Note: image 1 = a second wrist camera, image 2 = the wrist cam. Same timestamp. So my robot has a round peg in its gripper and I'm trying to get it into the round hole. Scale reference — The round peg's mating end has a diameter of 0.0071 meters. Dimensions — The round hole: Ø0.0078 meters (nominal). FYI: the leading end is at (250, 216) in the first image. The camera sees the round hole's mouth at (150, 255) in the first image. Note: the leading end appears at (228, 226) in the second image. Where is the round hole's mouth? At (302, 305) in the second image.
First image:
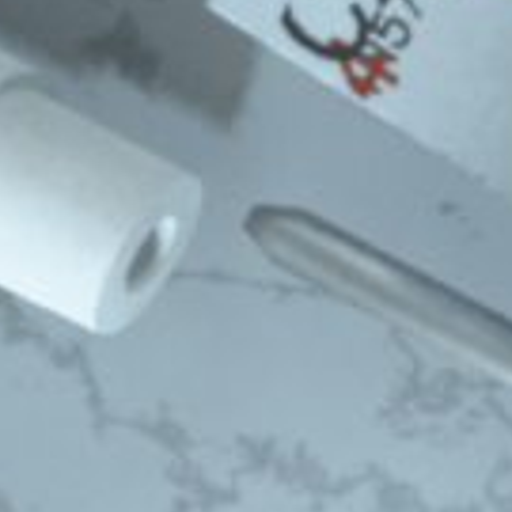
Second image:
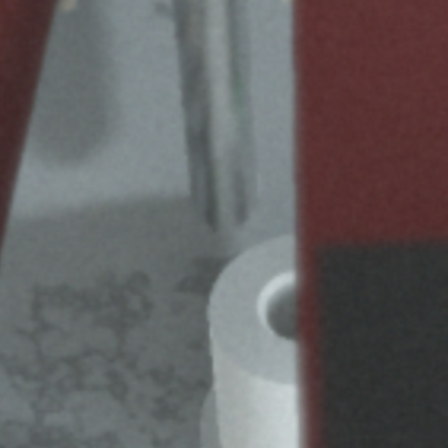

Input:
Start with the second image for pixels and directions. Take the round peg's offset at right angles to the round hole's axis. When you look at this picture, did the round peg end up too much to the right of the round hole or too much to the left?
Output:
left
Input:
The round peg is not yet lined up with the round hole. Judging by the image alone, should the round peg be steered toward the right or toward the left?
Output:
Toward the right
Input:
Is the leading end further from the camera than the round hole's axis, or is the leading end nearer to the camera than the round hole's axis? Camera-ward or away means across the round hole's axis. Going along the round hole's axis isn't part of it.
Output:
further
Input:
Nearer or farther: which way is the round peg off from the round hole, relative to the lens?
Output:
Farther
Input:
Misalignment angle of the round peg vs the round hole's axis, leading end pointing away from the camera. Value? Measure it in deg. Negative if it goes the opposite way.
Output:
0.0
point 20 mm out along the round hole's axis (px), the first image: (329, 346)
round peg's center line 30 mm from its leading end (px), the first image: (501, 349)
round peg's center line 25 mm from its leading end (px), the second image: (212, 28)
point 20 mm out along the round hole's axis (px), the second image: (294, 151)
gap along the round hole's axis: 6.3 mm
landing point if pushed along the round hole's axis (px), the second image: (232, 272)
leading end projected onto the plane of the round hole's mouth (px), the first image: (194, 186)
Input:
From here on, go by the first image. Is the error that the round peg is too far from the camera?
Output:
Yes
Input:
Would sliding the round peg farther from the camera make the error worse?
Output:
Yes
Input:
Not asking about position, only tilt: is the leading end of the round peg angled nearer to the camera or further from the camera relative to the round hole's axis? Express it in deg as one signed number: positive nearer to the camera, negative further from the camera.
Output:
0.0
